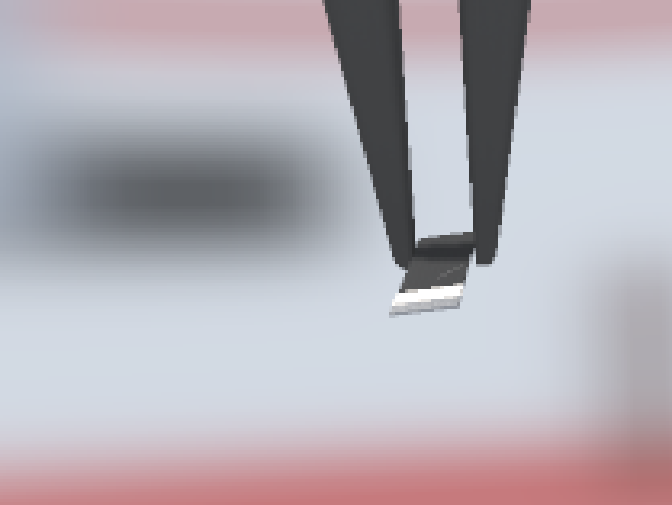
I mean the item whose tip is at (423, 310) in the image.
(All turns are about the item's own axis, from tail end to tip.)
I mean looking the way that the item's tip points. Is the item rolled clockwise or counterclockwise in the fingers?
clockwise
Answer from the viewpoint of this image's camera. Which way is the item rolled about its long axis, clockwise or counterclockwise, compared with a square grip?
counterclockwise
